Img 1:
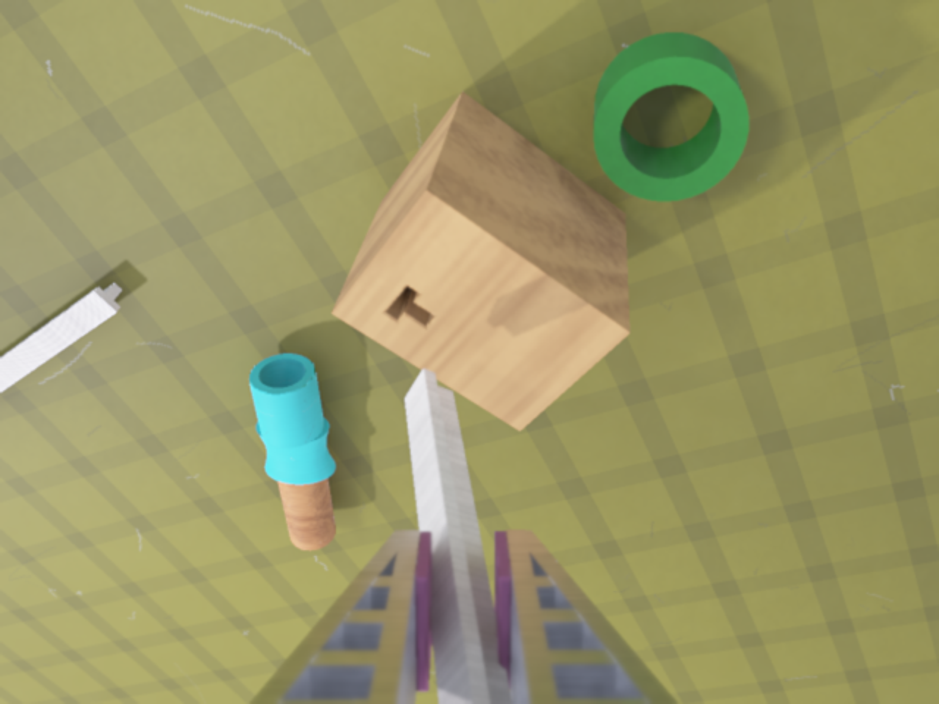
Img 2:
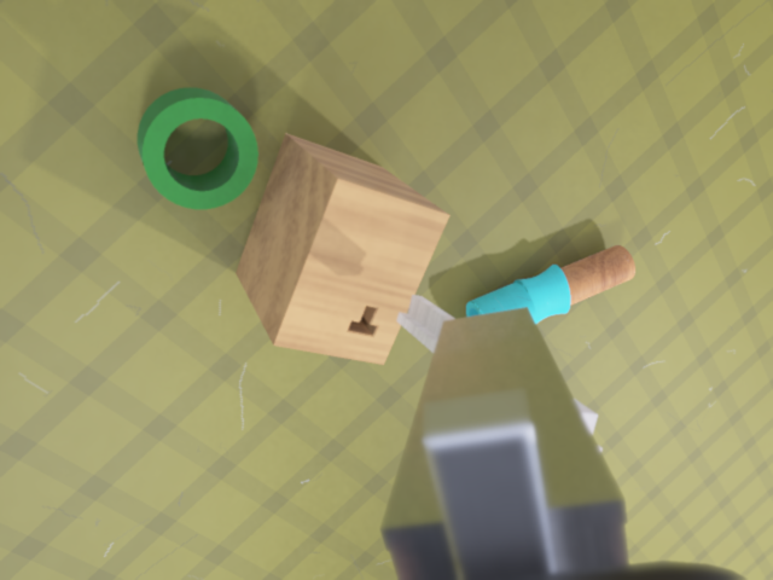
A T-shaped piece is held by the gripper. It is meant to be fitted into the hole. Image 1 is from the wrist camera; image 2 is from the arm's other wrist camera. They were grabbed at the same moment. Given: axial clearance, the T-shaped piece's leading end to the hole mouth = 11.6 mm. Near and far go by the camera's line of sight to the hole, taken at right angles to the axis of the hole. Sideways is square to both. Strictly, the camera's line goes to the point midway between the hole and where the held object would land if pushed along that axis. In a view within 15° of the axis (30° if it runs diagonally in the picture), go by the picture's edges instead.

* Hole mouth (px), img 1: (413, 311)
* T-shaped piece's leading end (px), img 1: (431, 390)
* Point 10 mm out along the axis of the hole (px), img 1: (404, 340)
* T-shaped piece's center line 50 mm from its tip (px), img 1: (462, 584)
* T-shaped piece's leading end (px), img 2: (413, 309)
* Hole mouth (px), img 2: (366, 320)
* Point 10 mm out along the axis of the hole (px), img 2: (379, 336)
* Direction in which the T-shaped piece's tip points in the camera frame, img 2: [-0.28, -0.22, 0.93]
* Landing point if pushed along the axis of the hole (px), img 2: (396, 291)
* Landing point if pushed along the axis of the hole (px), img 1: (440, 354)
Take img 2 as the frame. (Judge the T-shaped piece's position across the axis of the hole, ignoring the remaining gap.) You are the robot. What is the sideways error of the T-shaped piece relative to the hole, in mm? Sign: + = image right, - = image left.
+12.2 mm
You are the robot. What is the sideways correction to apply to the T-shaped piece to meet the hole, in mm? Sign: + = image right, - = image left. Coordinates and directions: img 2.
-12.2 mm
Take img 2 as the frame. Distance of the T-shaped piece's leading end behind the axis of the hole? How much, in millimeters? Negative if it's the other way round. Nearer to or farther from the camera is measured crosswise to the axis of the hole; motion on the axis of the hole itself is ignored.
-0.6
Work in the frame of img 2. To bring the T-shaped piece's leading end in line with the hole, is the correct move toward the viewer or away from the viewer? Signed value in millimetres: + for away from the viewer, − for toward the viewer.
0.6
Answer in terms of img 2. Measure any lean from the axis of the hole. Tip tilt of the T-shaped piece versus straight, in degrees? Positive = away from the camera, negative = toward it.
+14.9°
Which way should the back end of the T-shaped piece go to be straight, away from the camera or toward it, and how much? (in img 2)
Away from the camera, 14.9 degrees.
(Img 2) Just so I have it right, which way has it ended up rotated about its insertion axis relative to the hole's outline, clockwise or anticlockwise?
Anticlockwise
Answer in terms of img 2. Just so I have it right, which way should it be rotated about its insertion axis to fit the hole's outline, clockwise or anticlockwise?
Clockwise
